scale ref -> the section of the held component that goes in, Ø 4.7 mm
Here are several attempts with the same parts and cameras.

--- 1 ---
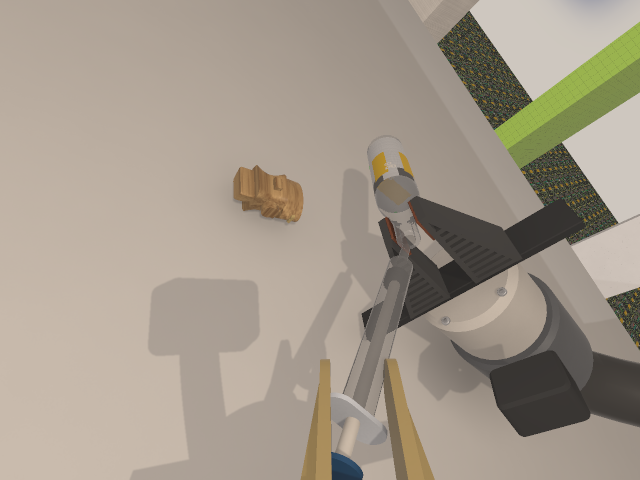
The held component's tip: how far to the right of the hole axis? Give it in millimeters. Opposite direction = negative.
-1.9
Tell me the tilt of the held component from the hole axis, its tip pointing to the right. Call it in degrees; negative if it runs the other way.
16.8
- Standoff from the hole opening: 0.8 mm

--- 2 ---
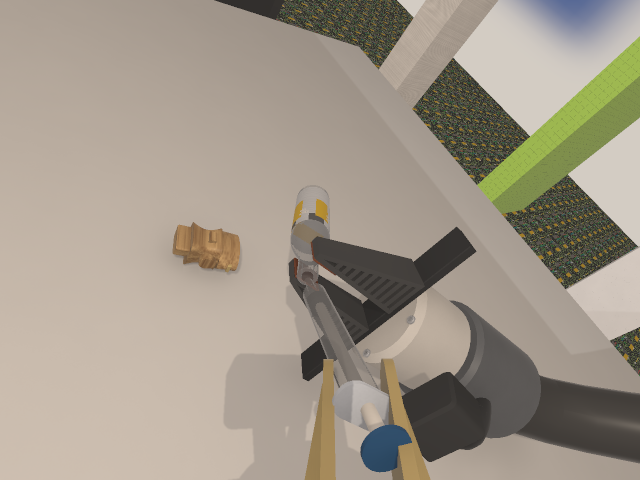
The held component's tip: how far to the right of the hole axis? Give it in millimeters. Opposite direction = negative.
0.5
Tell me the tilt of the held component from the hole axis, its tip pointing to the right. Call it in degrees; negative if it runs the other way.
-11.9
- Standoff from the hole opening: 4.0 mm

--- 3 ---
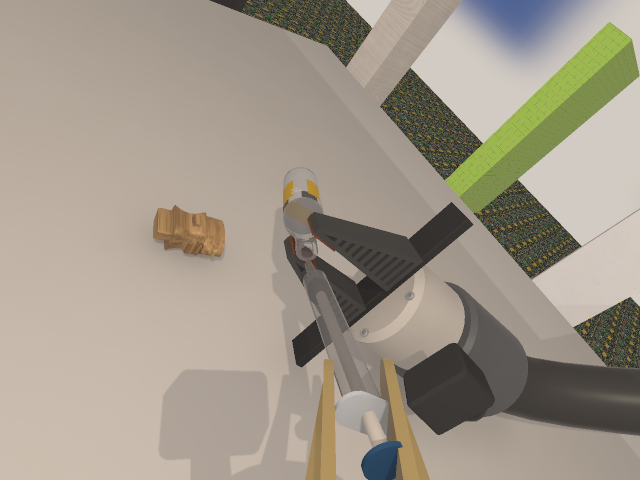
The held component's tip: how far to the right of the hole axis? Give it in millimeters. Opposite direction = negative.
0.0
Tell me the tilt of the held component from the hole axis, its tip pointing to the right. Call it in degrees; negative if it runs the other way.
-7.9
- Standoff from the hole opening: 2.2 mm

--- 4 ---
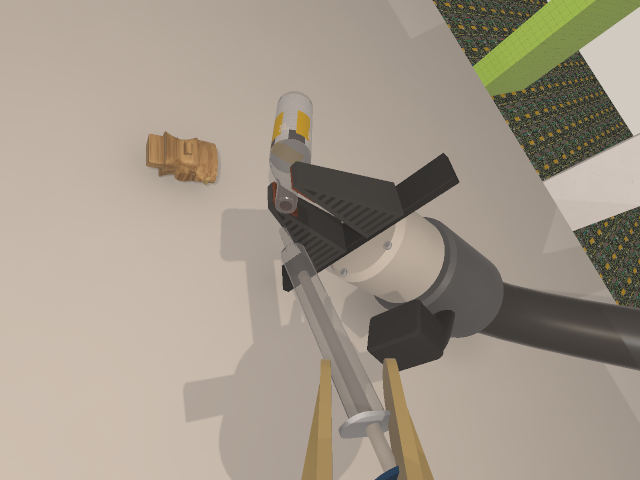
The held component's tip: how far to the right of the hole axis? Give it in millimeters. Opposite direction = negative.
-0.4
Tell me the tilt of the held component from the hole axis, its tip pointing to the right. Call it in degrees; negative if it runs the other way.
-19.8
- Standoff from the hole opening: 21.6 mm

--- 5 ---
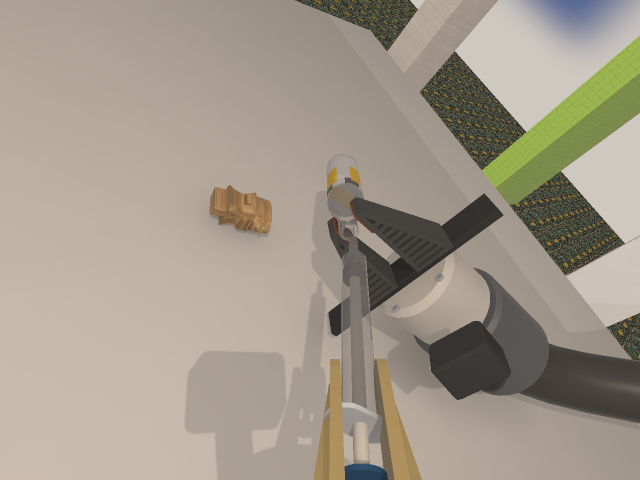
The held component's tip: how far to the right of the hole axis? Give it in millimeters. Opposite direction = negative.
1.9
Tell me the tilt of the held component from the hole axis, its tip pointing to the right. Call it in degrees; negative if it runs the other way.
2.5
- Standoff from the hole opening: 26.6 mm

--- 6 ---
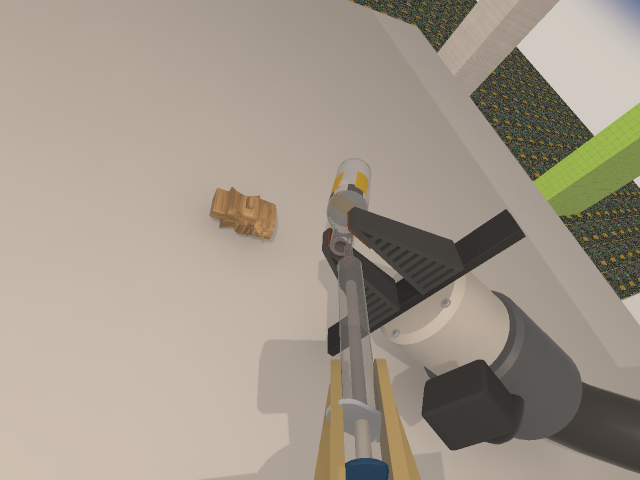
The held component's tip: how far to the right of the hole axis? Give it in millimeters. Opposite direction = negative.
3.7
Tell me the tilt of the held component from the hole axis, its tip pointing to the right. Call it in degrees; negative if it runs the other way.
-7.1
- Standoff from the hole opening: 1.9 mm

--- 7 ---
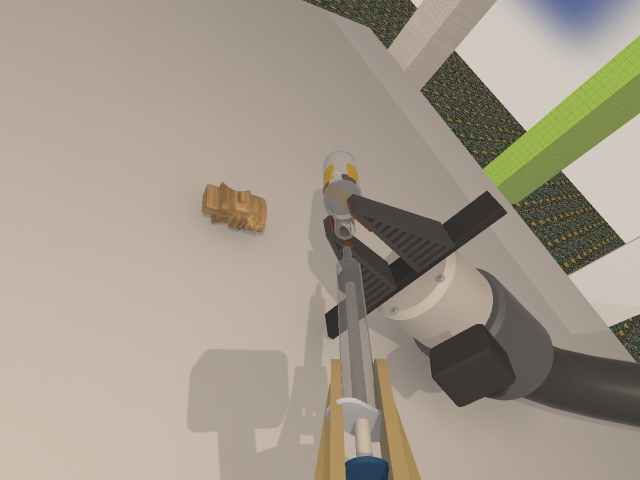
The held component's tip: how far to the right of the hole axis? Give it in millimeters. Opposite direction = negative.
0.0
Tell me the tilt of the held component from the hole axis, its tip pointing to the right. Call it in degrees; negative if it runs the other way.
0.0
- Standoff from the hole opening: 17.9 mm

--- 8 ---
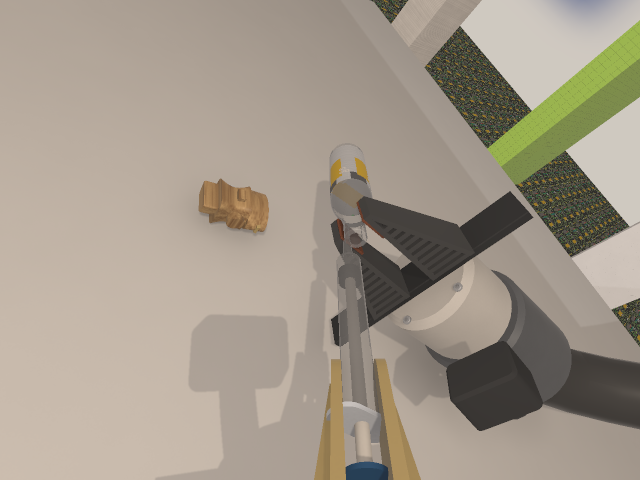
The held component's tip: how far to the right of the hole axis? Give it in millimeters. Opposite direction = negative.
-4.5
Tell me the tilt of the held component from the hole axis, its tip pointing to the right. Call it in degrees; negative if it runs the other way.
0.0
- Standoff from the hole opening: 0.1 mm
